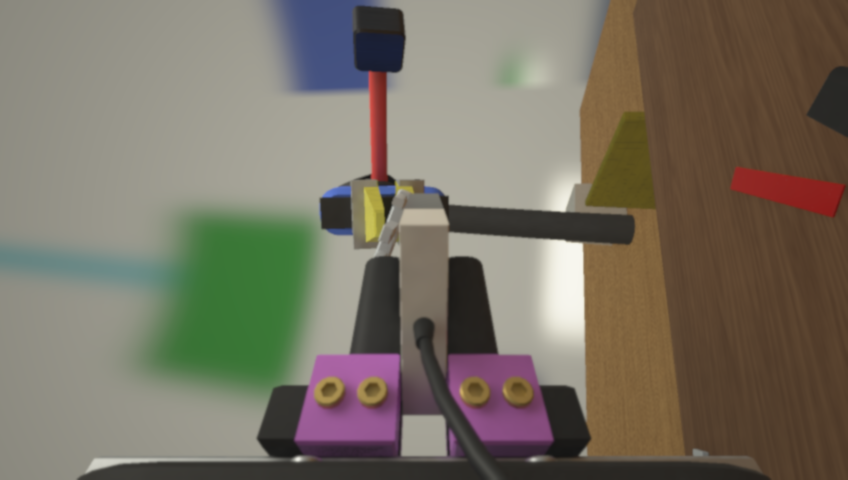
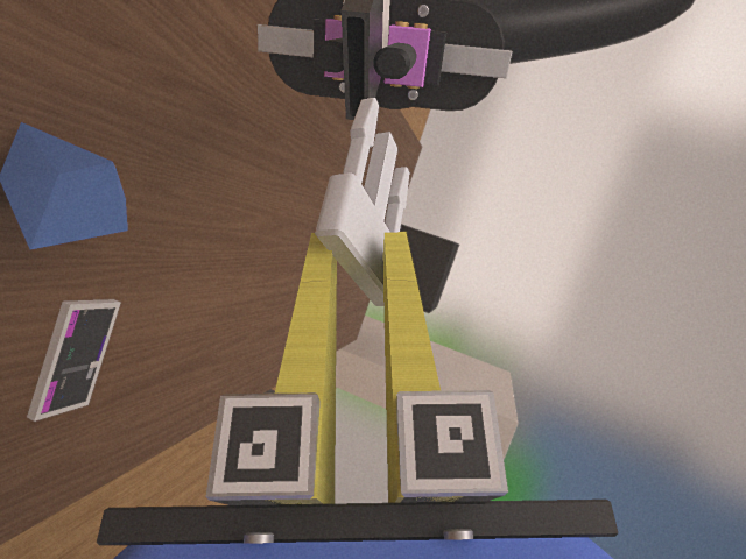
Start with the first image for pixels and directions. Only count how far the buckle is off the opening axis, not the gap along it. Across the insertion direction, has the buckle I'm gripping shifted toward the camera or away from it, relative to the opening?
It has shifted away from the camera.
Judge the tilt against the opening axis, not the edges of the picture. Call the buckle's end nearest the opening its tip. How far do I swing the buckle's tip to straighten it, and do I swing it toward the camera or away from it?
7°, away from the camera
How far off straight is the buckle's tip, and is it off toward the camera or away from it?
7°, toward the camera
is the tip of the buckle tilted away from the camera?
no
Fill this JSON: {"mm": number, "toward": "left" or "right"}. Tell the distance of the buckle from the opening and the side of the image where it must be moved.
{"mm": 15.4, "toward": "right"}
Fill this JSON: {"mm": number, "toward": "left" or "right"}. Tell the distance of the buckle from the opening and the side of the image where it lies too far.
{"mm": 15.4, "toward": "left"}
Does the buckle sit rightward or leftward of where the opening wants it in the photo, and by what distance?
Leftward, 15.4 mm
